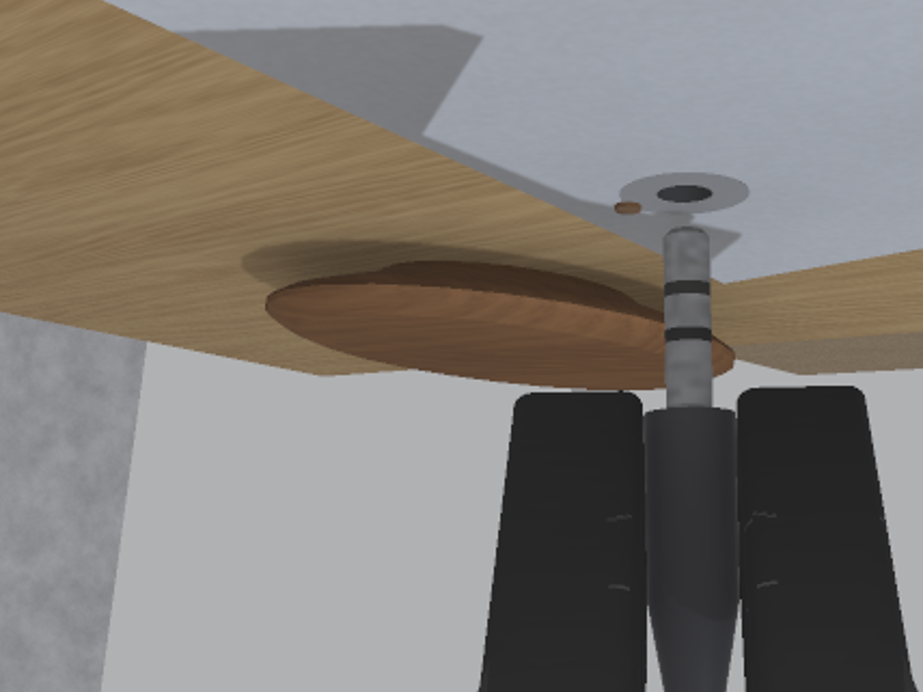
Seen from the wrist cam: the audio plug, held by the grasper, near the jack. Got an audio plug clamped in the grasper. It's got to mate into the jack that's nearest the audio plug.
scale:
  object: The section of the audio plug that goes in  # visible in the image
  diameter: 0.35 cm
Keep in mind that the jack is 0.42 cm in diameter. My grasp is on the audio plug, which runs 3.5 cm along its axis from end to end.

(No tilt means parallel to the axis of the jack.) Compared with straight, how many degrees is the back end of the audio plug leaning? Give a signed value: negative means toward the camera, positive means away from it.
+3.0°
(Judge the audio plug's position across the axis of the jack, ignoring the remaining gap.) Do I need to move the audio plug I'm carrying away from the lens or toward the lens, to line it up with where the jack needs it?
I need to move it toward the lens.
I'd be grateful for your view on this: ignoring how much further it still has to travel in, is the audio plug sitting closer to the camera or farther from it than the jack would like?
farther
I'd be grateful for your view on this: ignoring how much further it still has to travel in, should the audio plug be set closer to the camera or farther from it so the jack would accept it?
closer
